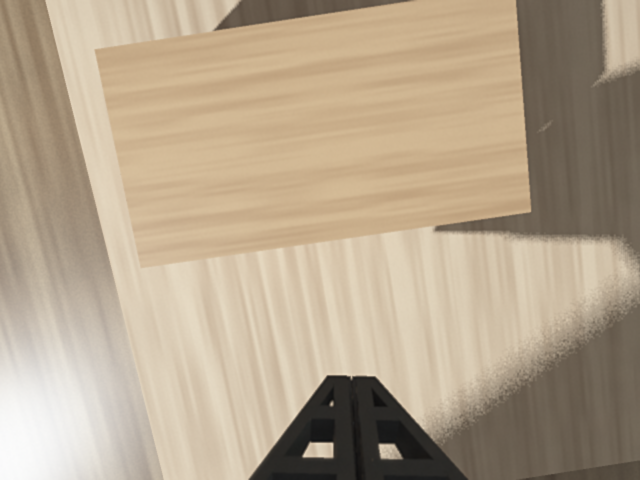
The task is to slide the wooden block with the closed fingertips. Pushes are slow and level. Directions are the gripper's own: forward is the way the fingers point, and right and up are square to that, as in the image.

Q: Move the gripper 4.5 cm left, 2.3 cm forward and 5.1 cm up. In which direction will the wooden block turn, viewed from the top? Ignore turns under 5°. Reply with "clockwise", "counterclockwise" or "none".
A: clockwise
